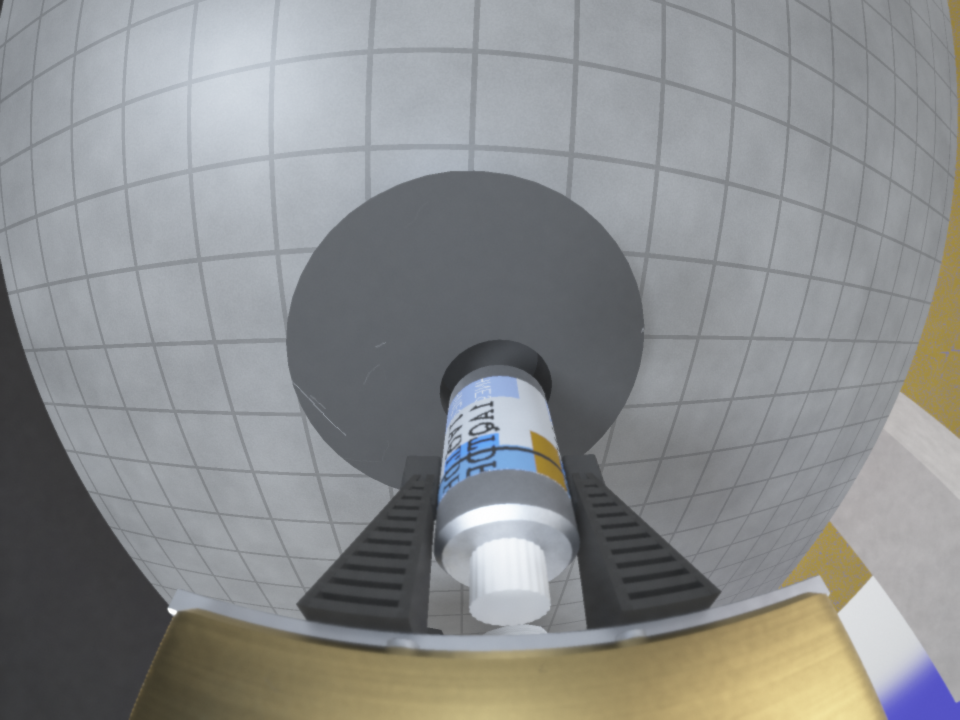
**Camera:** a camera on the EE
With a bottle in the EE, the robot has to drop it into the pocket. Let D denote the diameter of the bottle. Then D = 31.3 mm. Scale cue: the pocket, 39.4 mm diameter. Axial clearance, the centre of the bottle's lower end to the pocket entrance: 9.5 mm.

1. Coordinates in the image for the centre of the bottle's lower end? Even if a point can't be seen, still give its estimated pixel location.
[497, 404]
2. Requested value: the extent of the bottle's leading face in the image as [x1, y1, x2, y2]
[455, 367, 538, 437]
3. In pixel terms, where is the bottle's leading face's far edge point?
[506, 436]
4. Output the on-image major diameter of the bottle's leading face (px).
83 px
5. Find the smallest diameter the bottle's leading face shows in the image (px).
69 px
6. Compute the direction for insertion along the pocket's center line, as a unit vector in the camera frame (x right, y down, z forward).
[-0.10, -0.45, 0.89]
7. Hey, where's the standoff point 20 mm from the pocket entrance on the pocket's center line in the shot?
[505, 425]
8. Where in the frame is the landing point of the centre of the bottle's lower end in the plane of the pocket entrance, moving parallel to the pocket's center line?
[493, 389]
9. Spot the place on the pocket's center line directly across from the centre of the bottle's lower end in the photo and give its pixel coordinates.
[500, 406]
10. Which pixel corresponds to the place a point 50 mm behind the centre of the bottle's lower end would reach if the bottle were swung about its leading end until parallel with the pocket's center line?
[527, 521]
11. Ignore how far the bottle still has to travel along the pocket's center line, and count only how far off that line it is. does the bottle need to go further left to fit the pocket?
no
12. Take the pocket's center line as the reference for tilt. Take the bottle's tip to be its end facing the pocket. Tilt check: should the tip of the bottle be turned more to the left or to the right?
left
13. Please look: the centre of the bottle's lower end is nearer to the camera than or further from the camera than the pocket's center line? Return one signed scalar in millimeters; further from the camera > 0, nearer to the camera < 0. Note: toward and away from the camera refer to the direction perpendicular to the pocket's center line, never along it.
-1.1
